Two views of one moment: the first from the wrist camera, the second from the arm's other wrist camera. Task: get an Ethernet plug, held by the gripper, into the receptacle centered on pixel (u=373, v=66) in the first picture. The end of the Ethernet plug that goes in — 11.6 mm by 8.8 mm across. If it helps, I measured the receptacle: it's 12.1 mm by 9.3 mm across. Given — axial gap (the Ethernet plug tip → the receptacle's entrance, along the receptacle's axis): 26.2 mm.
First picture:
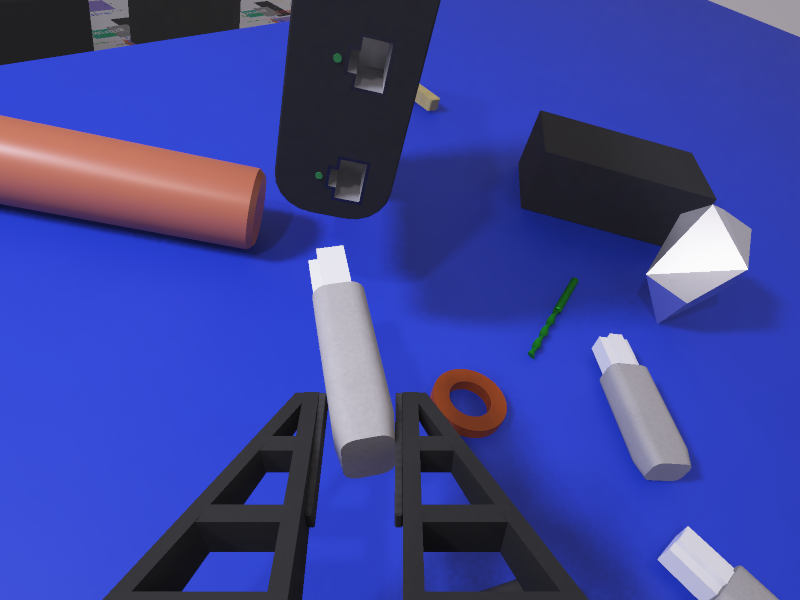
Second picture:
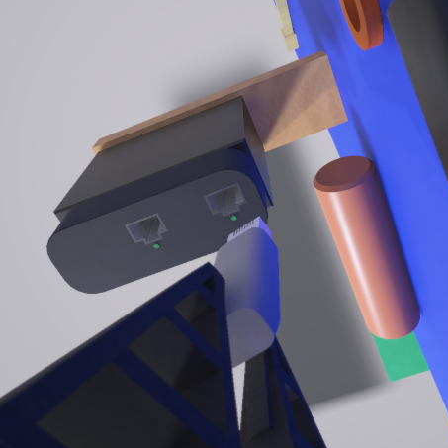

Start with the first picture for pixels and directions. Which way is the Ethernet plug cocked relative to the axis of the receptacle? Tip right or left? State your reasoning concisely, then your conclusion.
Tip at (331, 264)
50 mm back along its center line: (364, 435)
If it were straight, that would be at (308, 433)
The difference has a component of 56.1 px right
At about 5.34 px/mm, that's 56.1 / 5.34 = 10.5 mm
Its tail end leans asin(10.5 / 50) = 12° that way, so its tip points left
Answer: left
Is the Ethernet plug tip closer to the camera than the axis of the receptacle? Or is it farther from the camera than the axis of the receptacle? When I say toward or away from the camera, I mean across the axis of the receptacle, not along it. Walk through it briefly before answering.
The first picture: tip at (331, 264), receptacle at (373, 66)
The second picture: tip at (250, 233), receptacle at (146, 228)
Let g be the gap along the axis, d the offset away from the first picture's camera, and s the offset to the right in the first picture
s ≈ -4.4 mm
In the first picture it looks 46.8 mm out along the axis: 0.36 g + 0.93 d + 0.04 s = 46.8
In the second picture it looks -7.4 mm out along the axis: 0.55 g - 0.61 d - 0.57 s = -7.4
Solving: g = 26.6 mm, d = 40.2 mm
Answer: farther
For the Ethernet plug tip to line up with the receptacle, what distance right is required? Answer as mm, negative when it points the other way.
4.4
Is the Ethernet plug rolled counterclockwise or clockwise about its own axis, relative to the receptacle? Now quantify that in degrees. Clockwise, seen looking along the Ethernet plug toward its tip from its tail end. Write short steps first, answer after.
Across its tip, its midline runs from (313, 266) to (349, 262)
Matched to the receptacle, that would run from (313, 263) to (348, 265)
So it's rolled about 13° counterclockwise
Answer: 13° counterclockwise
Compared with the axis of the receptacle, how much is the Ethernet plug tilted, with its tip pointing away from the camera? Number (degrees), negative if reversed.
-1
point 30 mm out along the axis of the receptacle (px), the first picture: (368, 123)
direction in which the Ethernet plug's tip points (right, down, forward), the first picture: [-0.21, -0.69, 0.69]
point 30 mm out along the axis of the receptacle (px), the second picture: (128, 279)
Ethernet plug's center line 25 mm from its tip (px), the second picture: (245, 269)
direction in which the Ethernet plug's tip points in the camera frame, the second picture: [0.03, -0.21, 0.98]
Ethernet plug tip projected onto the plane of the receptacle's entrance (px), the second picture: (247, 194)
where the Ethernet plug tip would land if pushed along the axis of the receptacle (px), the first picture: (339, 205)
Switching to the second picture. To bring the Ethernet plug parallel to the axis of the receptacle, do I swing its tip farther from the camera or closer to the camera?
closer
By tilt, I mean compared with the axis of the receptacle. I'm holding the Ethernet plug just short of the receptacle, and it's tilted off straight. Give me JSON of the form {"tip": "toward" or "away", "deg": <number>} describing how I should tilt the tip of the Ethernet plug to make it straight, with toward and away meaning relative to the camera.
{"tip": "toward", "deg": 10}
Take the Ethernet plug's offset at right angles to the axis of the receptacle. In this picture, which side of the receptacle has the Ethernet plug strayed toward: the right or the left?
It has strayed toward the right.
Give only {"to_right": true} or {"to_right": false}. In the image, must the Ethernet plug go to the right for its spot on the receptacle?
{"to_right": false}
